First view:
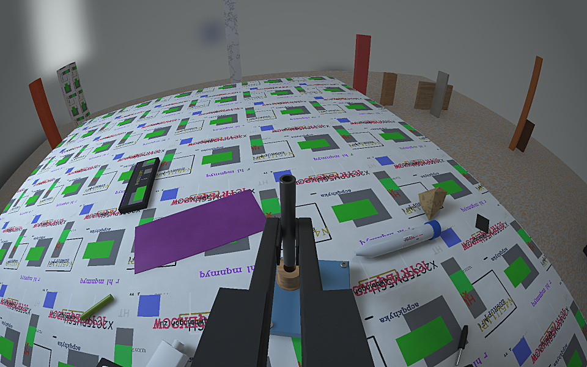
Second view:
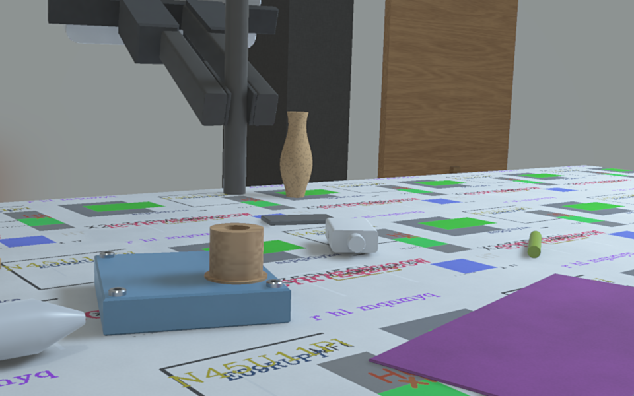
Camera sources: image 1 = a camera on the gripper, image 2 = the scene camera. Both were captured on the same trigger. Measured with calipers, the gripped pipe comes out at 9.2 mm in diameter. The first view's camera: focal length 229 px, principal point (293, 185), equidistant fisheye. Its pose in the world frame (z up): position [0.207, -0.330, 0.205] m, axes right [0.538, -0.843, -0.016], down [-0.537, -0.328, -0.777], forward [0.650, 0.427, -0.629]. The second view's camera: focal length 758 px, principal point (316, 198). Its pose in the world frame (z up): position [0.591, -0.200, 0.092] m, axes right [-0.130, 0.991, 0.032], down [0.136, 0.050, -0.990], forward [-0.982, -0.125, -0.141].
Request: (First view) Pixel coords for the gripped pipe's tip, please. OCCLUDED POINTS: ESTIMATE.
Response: (289, 261)

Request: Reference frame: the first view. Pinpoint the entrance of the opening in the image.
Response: (289, 266)

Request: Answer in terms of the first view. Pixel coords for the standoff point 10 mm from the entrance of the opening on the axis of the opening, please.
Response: (289, 260)

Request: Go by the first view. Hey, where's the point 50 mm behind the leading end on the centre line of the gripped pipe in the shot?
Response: (288, 217)

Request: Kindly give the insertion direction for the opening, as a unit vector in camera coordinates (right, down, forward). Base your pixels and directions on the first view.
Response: [0.02, 0.78, 0.63]

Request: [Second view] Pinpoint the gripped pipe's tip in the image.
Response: (234, 193)

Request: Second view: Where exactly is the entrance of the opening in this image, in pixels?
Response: (236, 227)

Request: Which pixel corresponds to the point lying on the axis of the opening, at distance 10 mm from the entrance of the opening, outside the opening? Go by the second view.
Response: (237, 203)

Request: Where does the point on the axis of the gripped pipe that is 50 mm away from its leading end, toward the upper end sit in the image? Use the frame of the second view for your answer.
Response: (236, 71)

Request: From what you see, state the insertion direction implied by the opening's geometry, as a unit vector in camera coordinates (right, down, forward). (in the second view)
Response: [-0.03, 0.99, 0.14]

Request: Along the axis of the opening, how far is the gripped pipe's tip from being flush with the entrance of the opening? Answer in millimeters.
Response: 13.9 mm

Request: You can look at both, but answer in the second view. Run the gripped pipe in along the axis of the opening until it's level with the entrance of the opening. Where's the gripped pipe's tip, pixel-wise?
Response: (233, 226)

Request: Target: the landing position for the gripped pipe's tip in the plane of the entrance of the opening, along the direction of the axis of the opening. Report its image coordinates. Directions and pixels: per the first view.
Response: (289, 270)

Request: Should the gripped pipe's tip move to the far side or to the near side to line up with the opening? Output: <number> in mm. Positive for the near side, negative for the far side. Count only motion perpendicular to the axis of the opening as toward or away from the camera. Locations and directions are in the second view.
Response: 3.4

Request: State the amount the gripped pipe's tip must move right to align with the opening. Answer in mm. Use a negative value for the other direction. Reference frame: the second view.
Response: 1.3

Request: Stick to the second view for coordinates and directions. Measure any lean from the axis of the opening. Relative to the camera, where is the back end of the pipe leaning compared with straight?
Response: Toward the camera

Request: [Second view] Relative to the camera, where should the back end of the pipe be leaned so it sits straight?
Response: Away from the camera
